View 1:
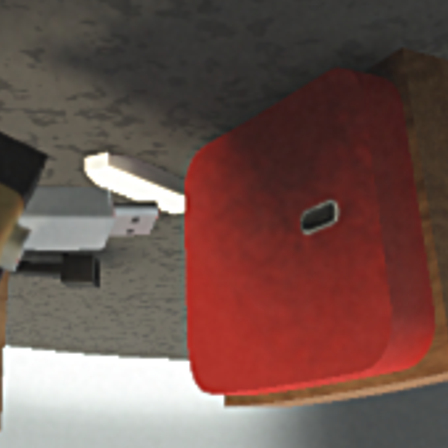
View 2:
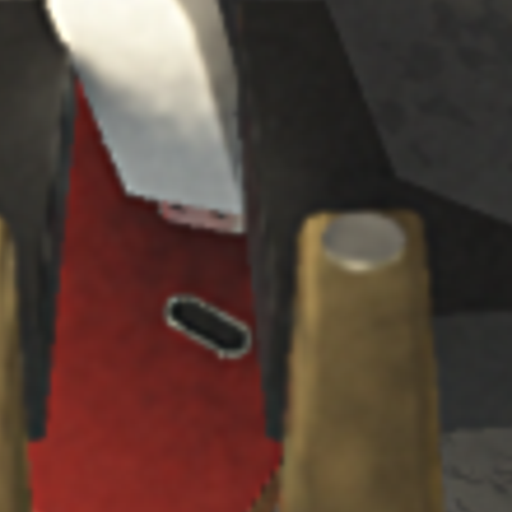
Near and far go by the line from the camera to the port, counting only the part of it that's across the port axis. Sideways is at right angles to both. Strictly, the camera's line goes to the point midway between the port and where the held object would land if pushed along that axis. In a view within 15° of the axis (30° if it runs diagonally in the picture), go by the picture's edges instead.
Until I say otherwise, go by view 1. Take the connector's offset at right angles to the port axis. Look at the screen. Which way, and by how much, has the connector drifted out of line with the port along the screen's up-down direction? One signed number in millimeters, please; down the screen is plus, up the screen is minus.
+4 mm
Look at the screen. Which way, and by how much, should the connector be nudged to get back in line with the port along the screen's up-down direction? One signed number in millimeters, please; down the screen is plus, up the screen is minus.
-4 mm
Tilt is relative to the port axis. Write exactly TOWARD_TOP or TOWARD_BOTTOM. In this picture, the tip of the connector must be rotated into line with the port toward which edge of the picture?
TOWARD_BOTTOM
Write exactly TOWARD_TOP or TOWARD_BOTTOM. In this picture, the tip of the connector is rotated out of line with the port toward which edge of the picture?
TOWARD_TOP
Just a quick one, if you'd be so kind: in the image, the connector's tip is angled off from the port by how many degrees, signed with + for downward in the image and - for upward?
-12.0°
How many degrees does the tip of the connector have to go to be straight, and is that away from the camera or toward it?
8.7°, away from the camera
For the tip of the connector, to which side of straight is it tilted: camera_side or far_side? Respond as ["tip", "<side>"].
["tip", "camera_side"]
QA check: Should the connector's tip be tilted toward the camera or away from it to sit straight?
The tip should be tilted 8.7° away from the camera.
